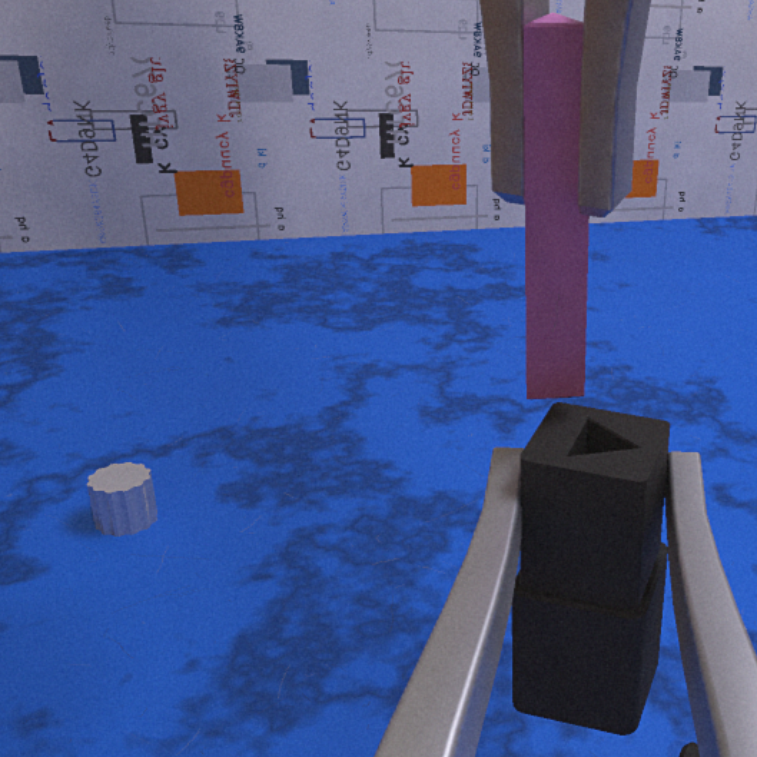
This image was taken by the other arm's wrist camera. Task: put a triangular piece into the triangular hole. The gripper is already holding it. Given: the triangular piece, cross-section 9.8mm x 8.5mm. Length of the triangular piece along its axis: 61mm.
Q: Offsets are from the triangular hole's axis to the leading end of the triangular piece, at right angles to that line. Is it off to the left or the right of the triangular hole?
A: left
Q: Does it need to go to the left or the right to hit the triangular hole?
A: right
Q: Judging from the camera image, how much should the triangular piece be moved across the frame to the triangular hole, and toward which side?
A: 8 mm toward the right
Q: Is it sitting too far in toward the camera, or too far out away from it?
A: Too far out away from it
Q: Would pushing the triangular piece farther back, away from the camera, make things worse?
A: Yes
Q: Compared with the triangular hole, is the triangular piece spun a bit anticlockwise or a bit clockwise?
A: clockwise
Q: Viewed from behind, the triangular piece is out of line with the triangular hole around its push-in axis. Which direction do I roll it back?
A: Counterclockwise
